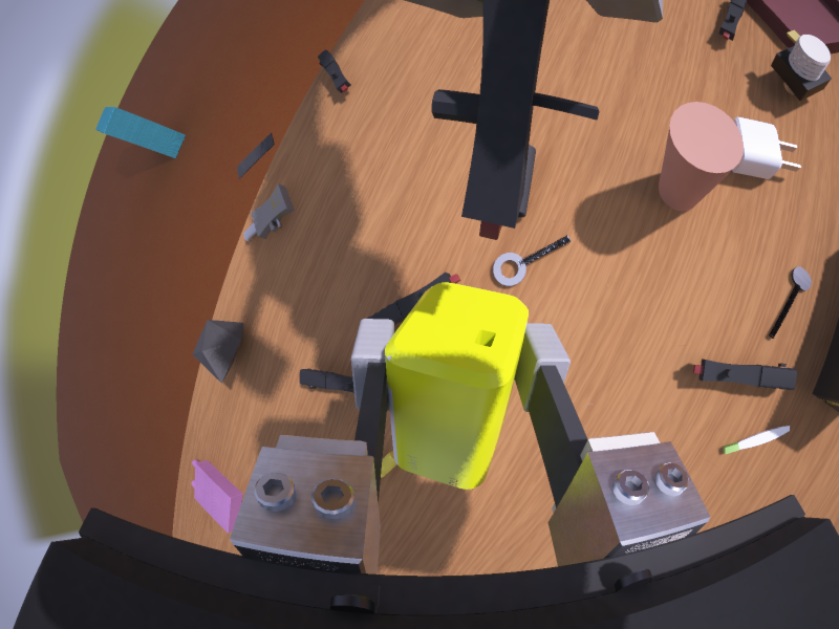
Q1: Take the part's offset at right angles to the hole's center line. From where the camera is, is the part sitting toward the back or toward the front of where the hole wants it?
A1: front
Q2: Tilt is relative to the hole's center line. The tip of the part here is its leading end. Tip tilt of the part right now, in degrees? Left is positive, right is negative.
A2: +3°
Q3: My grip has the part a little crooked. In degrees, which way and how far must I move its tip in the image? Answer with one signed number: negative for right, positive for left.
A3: -3°
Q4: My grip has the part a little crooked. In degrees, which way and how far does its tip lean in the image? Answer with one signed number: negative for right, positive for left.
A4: 3°
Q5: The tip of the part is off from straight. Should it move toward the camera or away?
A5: toward
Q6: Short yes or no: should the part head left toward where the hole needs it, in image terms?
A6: No
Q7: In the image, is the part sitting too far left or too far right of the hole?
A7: Left
